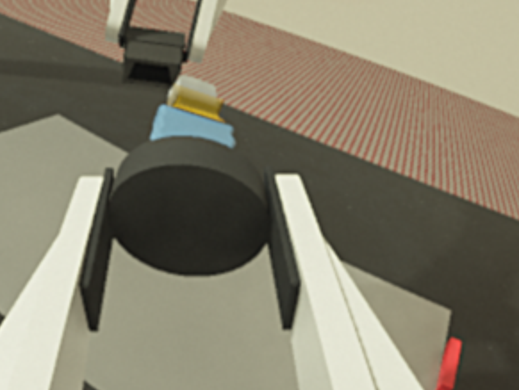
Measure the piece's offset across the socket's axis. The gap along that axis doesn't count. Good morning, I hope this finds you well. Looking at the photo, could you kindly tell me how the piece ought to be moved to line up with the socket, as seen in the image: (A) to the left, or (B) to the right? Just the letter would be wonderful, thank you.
A
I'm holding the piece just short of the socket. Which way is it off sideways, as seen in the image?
Right.
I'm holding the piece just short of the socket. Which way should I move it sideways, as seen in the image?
Left.
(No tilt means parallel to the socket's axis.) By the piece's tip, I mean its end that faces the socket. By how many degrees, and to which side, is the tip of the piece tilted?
2° to the right
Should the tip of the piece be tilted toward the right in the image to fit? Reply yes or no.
no
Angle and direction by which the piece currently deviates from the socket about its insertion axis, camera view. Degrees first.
10° clockwise
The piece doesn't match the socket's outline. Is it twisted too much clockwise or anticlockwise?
clockwise
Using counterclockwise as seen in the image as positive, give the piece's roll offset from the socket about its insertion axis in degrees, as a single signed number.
-10
